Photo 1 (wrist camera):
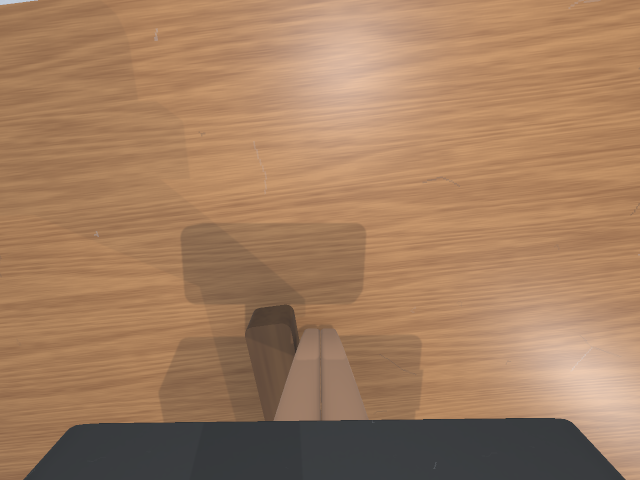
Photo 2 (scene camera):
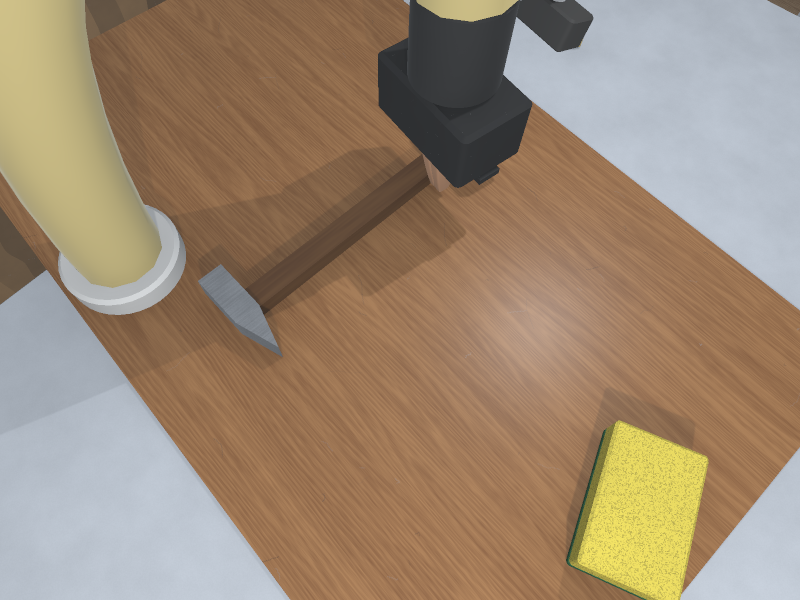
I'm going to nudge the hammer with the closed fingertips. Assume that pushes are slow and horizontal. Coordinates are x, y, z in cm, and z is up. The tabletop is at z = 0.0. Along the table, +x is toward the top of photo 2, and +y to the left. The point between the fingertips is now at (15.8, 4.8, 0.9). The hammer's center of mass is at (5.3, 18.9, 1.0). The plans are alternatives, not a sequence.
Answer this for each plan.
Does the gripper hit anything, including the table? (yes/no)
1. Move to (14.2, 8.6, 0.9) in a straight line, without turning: yes
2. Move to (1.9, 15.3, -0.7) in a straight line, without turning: yes
